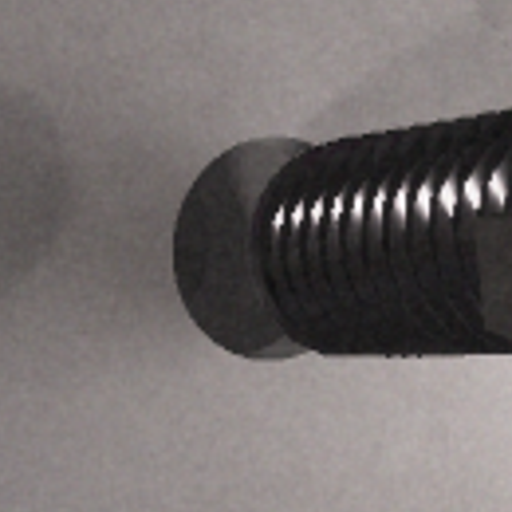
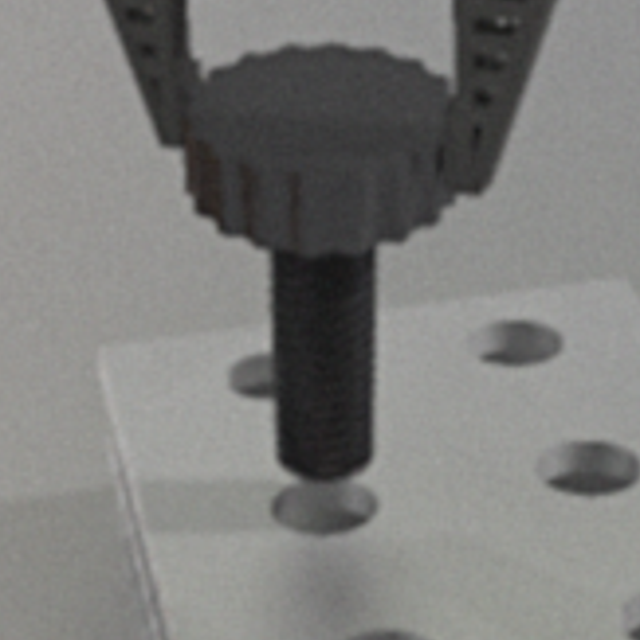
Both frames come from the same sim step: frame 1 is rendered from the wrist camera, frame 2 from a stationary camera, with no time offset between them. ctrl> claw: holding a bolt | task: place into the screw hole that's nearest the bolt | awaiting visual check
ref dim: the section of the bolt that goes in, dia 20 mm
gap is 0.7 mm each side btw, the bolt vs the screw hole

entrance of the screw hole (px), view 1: (277, 248)
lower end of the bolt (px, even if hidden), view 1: (343, 247)
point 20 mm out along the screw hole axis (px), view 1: (405, 250)
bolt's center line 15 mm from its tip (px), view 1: (436, 238)
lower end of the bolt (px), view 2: (324, 455)
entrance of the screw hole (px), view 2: (324, 505)
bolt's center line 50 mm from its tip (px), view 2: (322, 230)
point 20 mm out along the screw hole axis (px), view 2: (320, 418)
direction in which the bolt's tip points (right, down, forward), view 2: [0.01, 0.75, 0.66]
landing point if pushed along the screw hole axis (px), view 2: (327, 507)
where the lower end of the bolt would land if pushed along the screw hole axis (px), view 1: (269, 245)
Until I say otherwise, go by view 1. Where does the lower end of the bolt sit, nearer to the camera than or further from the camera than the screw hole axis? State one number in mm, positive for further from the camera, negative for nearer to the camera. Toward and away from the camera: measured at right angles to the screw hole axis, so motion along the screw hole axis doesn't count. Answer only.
-1
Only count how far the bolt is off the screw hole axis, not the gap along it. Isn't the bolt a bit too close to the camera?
Yes
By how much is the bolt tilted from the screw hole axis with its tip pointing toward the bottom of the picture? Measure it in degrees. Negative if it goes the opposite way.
3
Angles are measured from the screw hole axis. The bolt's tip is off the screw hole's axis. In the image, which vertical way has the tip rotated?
Down
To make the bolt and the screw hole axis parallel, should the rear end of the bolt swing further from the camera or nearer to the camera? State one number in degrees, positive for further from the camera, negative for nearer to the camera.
5
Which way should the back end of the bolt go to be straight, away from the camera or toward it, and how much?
Away from the camera, 5 degrees.
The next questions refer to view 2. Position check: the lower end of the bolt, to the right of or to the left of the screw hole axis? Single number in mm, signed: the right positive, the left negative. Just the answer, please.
1
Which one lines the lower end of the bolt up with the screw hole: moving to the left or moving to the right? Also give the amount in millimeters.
left, 1 mm
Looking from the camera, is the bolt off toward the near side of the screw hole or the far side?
Near side
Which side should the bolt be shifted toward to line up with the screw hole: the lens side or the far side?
the far side
